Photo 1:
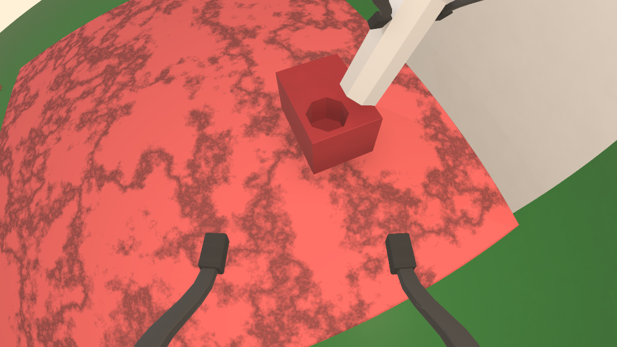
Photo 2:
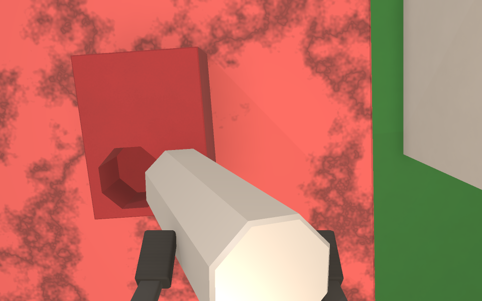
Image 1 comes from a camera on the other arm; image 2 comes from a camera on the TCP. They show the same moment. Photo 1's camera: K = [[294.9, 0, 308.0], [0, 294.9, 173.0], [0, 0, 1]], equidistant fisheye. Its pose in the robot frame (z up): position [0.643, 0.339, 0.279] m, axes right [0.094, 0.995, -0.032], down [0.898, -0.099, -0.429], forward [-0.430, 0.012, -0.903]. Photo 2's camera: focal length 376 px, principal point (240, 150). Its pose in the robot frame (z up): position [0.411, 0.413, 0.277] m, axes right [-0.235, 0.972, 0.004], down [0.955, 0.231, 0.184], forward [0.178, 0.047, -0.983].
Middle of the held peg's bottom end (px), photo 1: (359, 91)
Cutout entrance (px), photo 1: (327, 113)
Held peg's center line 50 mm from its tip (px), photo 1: (386, 48)
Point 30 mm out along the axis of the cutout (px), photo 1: (328, 92)
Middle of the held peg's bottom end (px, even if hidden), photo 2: (179, 182)
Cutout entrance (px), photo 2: (131, 178)
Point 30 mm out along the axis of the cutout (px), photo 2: (114, 193)
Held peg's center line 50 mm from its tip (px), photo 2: (207, 211)
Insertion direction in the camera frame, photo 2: [0.00, -0.18, 0.98]
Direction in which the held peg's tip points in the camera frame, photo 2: [-0.38, -0.17, 0.91]
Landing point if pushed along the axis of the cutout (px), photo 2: (184, 174)
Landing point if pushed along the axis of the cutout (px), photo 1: (357, 103)
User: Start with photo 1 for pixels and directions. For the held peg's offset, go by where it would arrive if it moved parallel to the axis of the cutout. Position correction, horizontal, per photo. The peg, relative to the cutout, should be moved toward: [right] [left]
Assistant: Left
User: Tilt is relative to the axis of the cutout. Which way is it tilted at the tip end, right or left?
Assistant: left
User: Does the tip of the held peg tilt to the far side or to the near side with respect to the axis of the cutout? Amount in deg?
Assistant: Near side, 11°
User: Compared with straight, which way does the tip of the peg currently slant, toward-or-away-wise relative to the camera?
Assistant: Toward the camera
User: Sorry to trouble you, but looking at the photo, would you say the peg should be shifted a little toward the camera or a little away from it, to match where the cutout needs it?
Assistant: toward
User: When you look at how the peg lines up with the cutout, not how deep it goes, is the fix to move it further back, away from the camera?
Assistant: No
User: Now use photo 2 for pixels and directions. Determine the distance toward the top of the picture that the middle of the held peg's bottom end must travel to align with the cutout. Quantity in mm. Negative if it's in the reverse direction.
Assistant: -2.2
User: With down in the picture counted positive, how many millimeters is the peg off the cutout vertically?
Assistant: -2.2 mm
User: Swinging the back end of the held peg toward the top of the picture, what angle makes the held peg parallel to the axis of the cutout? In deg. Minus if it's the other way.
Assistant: 0
